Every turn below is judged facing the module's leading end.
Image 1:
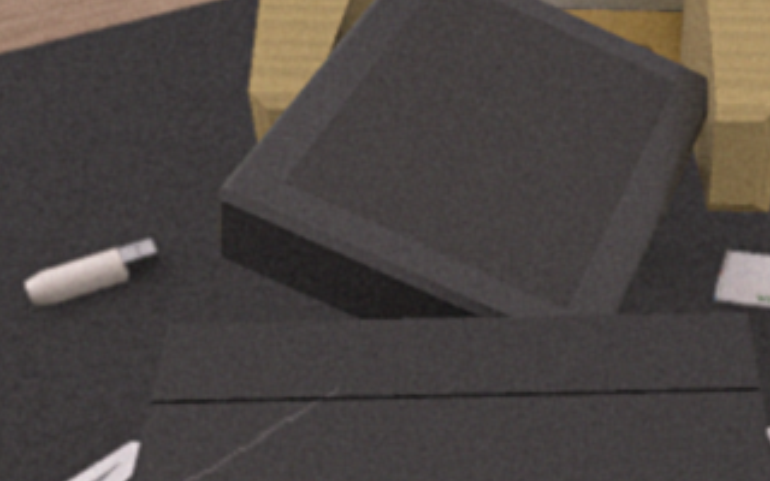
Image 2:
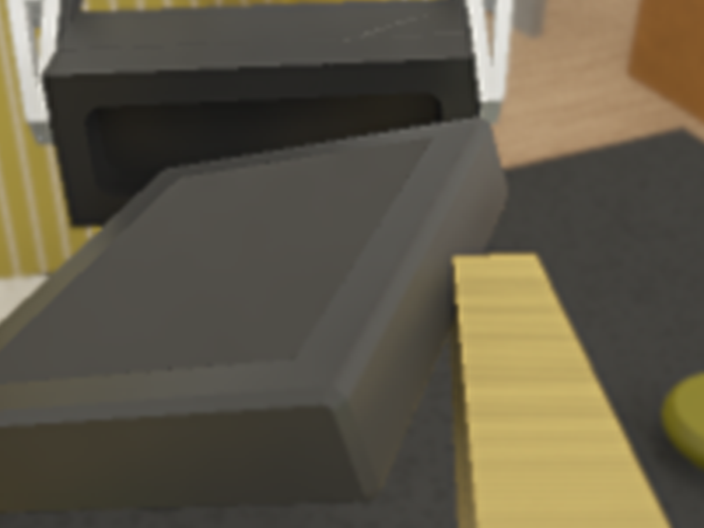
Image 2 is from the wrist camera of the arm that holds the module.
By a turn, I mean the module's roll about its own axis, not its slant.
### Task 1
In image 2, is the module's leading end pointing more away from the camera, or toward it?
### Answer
Away
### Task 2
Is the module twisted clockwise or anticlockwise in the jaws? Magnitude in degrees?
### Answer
15.7° clockwise
